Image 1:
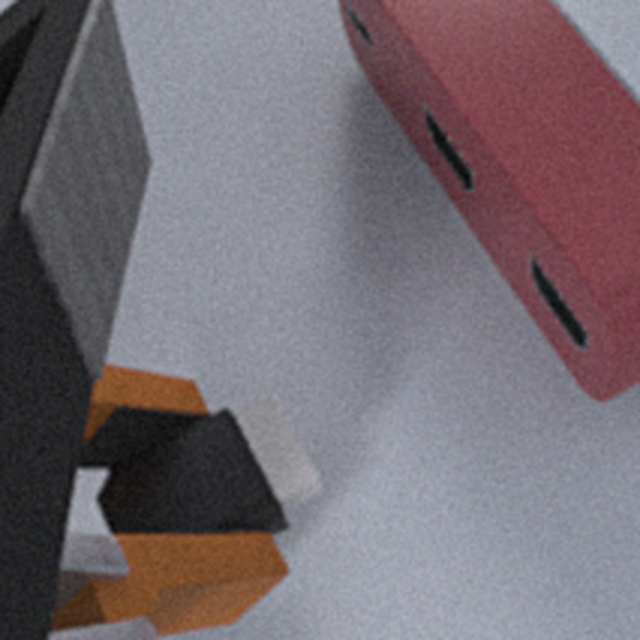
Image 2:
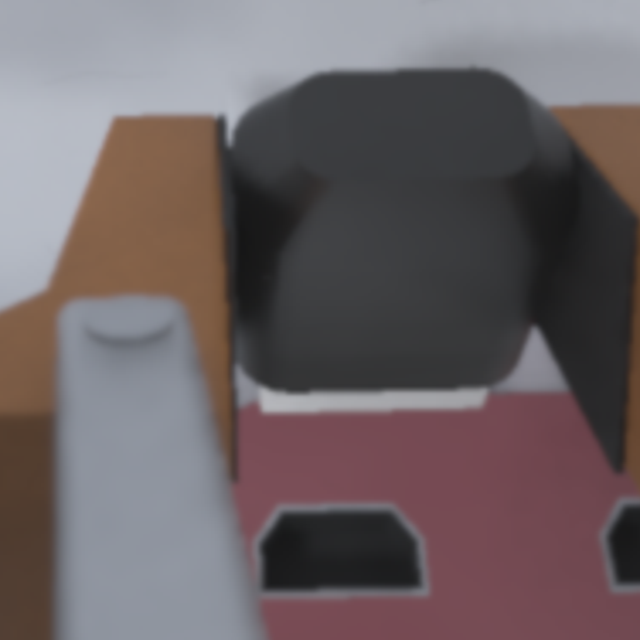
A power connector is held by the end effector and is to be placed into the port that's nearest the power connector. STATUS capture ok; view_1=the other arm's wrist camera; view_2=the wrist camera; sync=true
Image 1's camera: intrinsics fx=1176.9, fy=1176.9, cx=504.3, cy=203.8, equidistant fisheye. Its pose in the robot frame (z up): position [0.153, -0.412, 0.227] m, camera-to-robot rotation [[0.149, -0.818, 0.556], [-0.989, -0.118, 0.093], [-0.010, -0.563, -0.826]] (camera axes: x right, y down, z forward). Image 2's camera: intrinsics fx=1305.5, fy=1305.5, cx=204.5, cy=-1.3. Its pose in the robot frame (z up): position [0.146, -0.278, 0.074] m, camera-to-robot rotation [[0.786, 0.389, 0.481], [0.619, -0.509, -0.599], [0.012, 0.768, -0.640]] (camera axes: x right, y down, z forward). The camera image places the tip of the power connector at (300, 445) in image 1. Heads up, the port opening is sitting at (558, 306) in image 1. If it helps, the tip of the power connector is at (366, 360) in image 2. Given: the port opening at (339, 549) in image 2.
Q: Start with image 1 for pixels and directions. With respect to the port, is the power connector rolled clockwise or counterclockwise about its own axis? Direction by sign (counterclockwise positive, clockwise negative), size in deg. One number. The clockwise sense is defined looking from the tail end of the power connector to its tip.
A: 0
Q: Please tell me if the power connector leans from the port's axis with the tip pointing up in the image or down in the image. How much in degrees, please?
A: 0°
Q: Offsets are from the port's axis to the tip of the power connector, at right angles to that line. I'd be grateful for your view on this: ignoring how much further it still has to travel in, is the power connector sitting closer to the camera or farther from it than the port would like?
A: closer
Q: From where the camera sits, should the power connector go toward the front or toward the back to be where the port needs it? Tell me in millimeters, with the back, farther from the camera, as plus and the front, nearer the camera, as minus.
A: +0.8 mm
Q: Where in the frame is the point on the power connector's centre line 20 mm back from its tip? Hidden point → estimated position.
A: (207, 492)
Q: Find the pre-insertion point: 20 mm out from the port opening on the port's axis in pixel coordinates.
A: (471, 352)
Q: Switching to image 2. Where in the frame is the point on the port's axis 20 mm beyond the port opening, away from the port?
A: (349, 495)
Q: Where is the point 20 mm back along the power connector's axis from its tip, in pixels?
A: (385, 257)
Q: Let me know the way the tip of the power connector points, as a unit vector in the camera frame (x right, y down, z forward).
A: [0.01, 0.64, 0.77]
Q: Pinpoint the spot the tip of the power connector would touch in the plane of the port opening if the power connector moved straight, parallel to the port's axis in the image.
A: (331, 553)
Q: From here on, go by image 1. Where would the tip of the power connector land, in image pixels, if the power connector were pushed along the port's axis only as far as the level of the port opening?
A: (561, 309)
